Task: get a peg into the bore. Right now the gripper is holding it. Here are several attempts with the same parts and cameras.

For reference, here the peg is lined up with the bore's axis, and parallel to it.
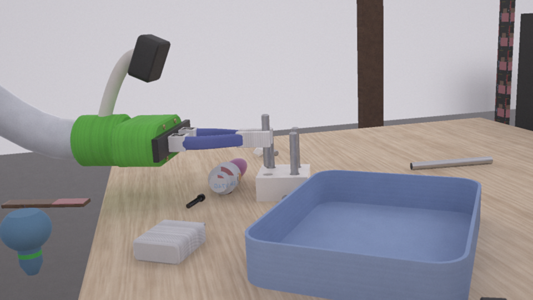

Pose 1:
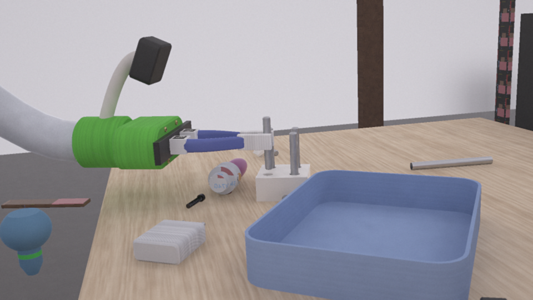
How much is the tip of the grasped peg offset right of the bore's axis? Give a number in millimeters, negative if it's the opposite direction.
1.3
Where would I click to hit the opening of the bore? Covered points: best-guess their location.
(268, 174)

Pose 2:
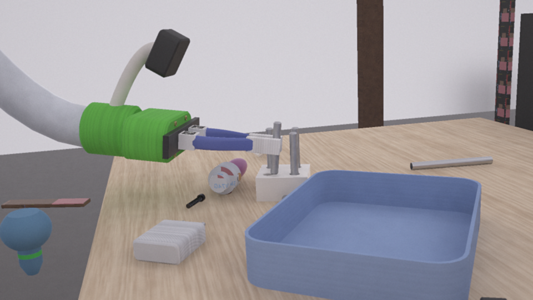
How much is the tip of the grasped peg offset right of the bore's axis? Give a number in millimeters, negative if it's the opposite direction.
6.2
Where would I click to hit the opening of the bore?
(268, 174)

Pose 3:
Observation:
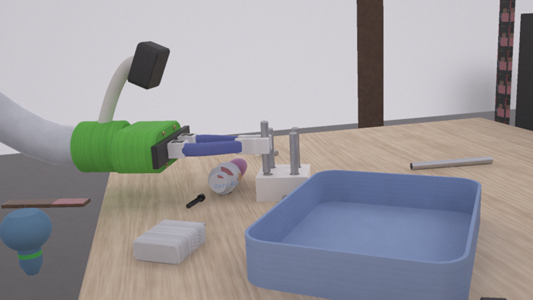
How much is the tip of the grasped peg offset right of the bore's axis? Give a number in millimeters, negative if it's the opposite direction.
-1.3
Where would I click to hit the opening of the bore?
(268, 174)
